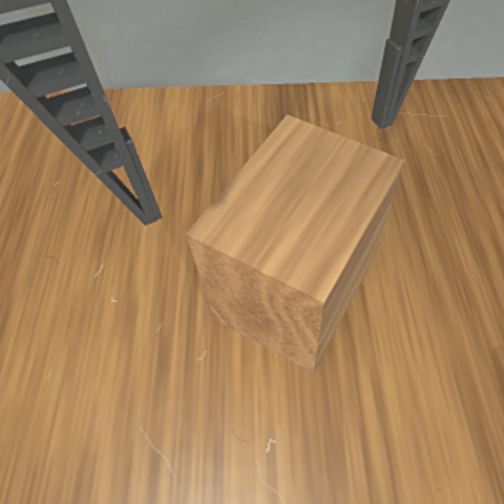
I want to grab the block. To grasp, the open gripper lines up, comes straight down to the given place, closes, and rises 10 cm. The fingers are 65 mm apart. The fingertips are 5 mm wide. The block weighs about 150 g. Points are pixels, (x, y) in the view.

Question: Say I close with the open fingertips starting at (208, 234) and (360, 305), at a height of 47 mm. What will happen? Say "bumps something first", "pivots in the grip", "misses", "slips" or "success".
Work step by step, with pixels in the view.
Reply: Way in: clear.
The fingers overlap it by 22 mm from their tips.
Width at the pads: 51 mm
Once gripped, the pads press on it head-on.
Weight: about 150 g
Center of mass: (300, 247), 20 mm horizontally from the middle of where it's gripped
The pads can hold that.
Answer: success
